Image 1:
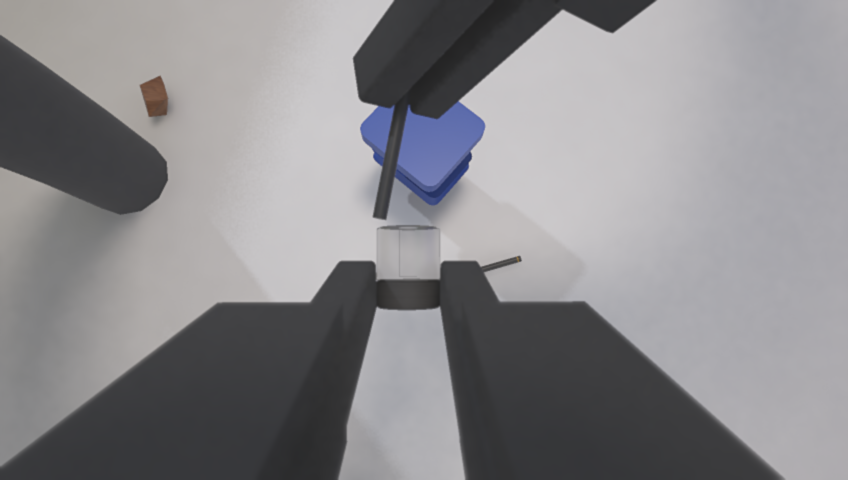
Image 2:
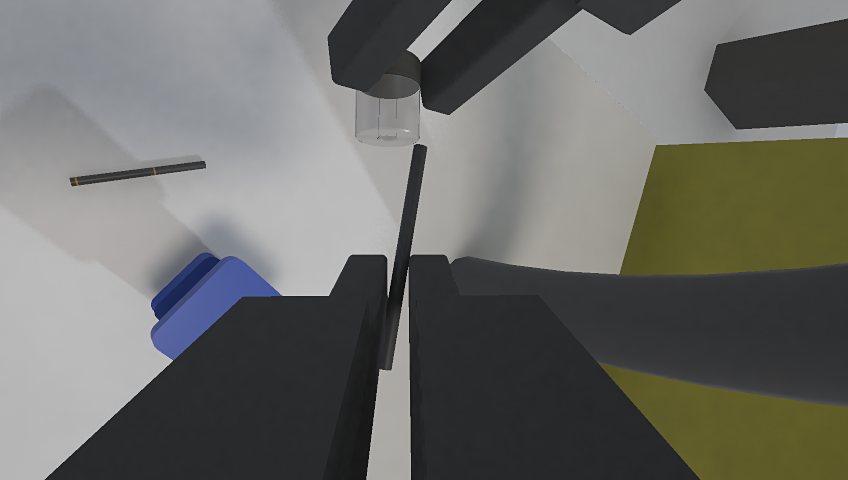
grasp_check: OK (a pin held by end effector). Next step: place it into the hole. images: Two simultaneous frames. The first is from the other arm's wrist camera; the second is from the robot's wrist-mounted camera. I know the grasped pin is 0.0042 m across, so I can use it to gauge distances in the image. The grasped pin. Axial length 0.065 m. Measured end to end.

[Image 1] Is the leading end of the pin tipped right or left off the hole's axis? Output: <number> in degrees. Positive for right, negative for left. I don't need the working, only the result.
-11

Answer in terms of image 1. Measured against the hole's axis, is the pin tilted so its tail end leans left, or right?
right

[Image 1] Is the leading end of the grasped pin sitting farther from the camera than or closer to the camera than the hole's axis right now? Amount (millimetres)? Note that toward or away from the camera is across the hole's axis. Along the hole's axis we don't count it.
4.9 mm closer

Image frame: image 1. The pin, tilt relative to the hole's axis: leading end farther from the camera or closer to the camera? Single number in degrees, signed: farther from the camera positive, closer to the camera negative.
+1

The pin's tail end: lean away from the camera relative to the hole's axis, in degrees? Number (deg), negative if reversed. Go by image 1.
-1
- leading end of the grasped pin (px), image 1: x=379, y=218
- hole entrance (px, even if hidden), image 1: x=408, y=227
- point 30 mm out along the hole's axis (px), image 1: x=408, y=130
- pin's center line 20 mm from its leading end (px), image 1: x=392, y=152
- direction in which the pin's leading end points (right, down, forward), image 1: [-0.19, 0.98, -0.05]
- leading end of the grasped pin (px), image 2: x=420, y=147
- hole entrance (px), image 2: x=387, y=138
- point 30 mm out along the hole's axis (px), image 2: x=386, y=238
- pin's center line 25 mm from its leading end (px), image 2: x=407, y=227
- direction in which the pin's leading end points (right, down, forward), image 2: [0.15, -0.97, 0.18]
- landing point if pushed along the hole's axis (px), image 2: x=420, y=139
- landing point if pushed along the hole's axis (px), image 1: x=379, y=226
